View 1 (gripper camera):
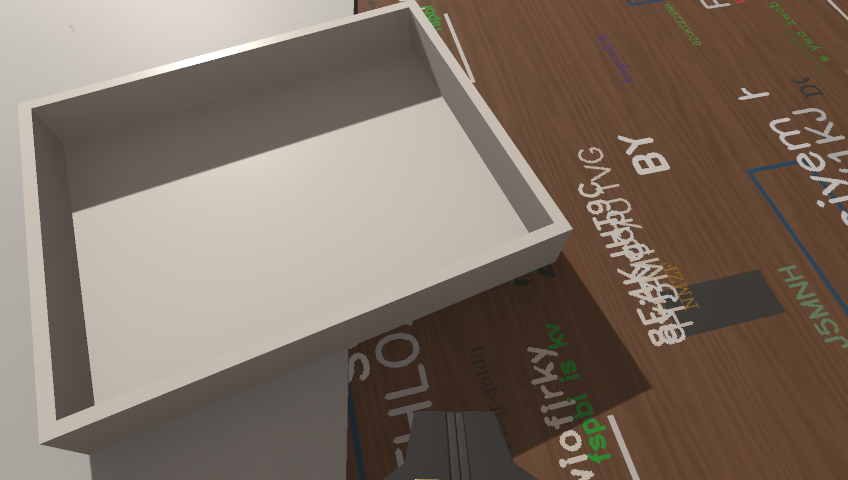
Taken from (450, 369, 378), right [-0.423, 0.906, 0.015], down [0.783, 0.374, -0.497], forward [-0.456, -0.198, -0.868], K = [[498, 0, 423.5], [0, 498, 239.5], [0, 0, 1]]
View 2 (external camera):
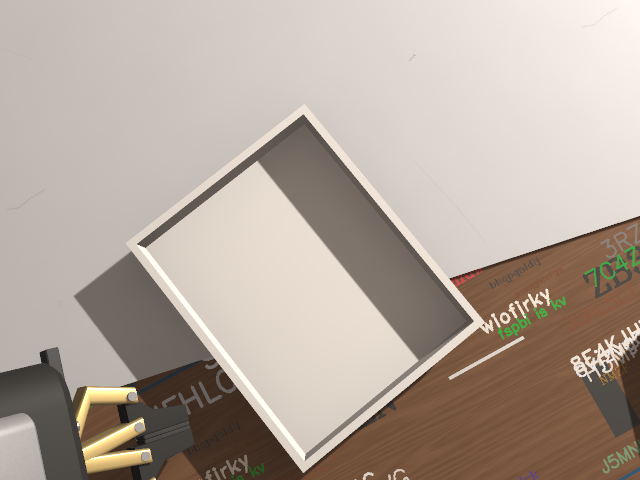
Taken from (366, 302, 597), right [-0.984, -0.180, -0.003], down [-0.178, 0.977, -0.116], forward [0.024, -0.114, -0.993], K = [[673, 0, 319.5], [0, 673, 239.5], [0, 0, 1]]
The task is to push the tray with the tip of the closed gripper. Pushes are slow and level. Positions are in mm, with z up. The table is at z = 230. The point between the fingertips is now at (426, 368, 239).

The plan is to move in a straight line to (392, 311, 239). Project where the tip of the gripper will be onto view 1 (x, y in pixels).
(328, 244)

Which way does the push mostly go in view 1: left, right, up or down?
up

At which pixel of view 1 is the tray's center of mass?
(287, 190)

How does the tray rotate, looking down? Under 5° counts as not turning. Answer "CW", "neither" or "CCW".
neither

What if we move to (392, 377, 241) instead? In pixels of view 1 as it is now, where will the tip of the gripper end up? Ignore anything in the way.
(529, 328)

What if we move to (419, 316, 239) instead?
(297, 325)

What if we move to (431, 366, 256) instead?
(440, 433)

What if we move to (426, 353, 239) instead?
(400, 403)
